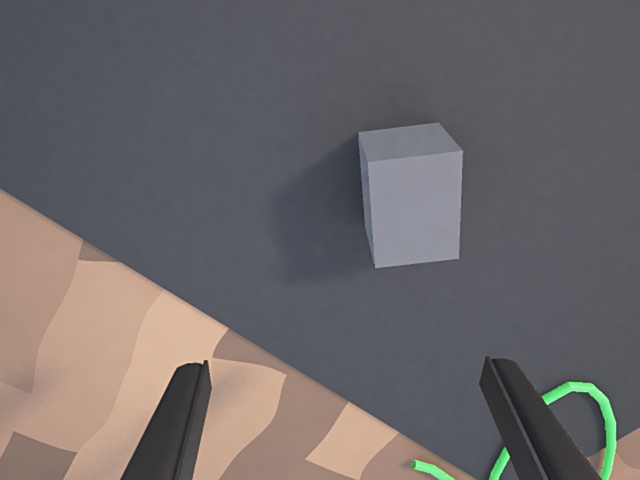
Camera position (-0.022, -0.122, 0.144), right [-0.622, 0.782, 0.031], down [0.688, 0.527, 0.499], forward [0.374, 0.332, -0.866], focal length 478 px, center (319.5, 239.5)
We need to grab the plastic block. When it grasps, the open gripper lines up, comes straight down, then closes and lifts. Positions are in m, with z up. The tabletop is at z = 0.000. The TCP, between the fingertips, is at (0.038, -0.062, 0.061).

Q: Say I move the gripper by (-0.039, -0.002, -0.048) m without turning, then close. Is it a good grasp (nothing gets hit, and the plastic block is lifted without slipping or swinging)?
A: Yes.

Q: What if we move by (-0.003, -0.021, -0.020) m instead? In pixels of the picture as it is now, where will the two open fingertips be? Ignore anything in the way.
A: (157, 272) and (409, 270)

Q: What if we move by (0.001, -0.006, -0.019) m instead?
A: (201, 313) and (443, 311)

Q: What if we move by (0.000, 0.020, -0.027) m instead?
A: (283, 337) and (498, 335)

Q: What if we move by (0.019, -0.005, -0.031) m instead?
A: (179, 329) and (392, 326)

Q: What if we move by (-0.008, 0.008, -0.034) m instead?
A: (267, 287) and (483, 285)
